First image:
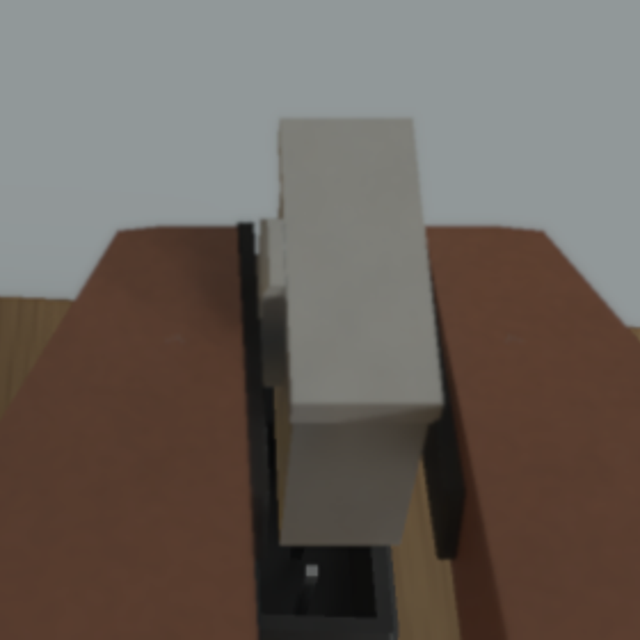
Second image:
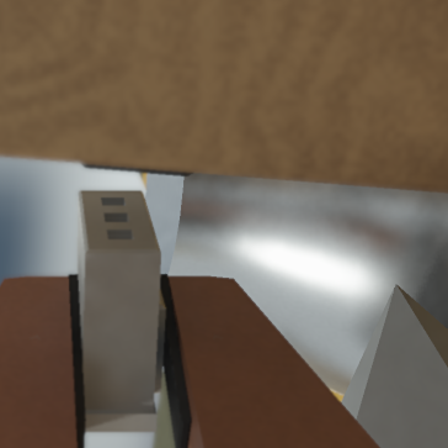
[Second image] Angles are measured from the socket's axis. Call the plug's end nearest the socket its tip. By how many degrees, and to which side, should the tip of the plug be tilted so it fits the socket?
5.5° to the right
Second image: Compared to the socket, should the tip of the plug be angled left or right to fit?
Right.
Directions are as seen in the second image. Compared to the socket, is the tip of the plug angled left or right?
Left.
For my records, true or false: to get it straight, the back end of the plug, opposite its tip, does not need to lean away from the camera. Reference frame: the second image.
False
